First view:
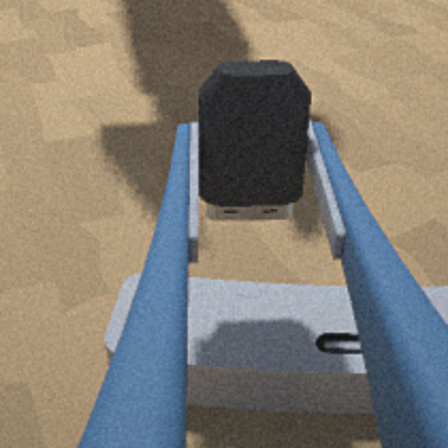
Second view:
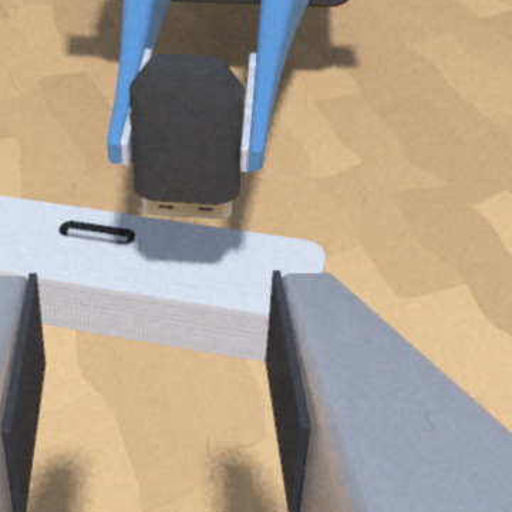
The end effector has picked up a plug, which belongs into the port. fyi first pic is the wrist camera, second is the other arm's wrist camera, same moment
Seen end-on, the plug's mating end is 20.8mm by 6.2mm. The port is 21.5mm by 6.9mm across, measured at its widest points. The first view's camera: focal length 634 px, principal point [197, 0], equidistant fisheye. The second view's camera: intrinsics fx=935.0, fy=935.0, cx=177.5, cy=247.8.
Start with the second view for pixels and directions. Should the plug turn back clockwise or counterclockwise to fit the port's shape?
clockwise
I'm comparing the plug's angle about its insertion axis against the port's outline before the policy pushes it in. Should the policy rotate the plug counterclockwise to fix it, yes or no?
No.
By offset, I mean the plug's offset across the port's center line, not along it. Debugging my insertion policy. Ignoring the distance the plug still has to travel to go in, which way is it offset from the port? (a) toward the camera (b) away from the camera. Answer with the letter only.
a
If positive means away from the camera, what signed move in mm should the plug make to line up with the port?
+25.0 mm
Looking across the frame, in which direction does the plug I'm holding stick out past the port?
To the right.
